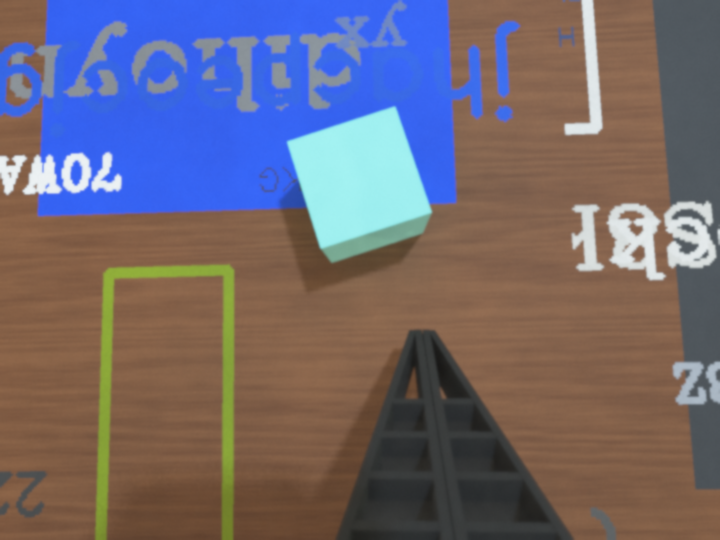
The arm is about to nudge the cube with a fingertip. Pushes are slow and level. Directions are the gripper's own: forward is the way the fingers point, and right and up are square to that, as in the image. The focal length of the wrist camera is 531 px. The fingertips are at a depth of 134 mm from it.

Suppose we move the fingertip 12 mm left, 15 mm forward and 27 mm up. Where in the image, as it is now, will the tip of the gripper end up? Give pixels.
(374, 226)

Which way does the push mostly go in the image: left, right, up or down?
up

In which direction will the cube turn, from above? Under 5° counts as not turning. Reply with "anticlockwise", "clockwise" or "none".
none
